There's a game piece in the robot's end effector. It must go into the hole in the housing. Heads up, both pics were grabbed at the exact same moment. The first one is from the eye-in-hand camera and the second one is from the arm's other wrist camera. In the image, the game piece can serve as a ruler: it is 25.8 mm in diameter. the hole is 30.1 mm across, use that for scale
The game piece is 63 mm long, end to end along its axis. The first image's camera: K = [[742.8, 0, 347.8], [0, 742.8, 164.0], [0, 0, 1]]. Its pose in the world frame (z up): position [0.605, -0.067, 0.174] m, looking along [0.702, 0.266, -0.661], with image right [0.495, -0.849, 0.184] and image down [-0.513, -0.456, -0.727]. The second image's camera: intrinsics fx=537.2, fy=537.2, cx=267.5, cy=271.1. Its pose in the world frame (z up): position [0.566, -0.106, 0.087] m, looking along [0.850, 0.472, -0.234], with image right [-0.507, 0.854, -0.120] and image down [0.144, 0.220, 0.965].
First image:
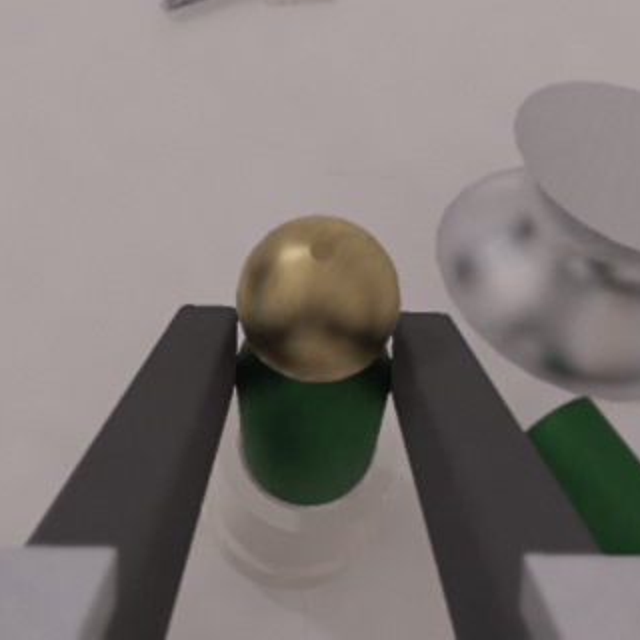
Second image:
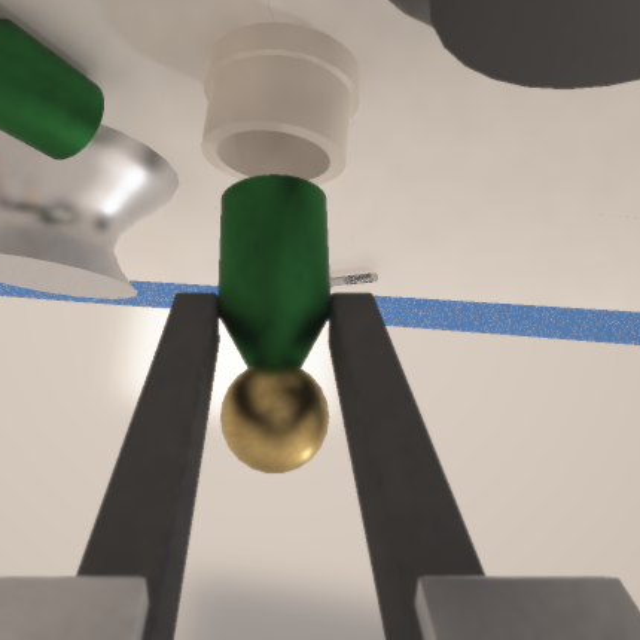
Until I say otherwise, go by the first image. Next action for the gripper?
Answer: Tilt the game piece's rear end 5.0 degrees right and 7.9 degrees farther from the camera, pivoting on its leading end. Move the game piece 6.9 mm farther from the camera. Then slide it straight in.
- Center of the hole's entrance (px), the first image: [308, 440]
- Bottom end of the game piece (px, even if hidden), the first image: [309, 436]
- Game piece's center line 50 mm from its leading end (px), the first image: [318, 302]
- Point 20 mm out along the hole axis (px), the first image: [323, 390]
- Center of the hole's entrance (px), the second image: [273, 158]
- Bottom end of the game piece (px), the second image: [273, 200]
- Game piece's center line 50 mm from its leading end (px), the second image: [274, 409]
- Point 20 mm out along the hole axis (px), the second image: [264, 230]
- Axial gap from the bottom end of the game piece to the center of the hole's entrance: 14.1 mm
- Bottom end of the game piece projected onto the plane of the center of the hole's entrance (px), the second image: [280, 148]
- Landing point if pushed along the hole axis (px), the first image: [299, 470]
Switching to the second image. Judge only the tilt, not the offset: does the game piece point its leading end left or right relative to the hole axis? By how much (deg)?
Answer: Left, 6.6 degrees
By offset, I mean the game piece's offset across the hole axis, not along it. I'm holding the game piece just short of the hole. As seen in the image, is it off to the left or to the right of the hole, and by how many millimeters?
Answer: To the right, 1.5 mm
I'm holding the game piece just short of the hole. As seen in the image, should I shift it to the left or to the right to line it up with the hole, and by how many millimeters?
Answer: To the left, 1.5 mm
